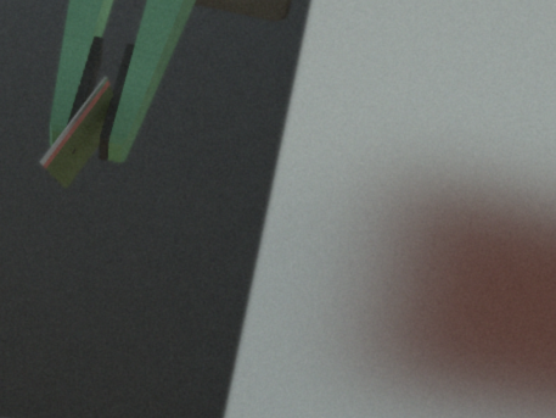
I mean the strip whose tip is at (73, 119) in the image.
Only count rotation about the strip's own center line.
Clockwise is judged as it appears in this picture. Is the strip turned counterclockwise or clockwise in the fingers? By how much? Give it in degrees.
clockwise, 24°
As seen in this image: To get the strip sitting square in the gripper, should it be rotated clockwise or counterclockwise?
counterclockwise
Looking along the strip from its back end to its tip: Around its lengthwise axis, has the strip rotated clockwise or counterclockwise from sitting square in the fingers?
counterclockwise
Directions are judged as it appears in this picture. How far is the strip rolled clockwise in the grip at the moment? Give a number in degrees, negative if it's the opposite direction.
24
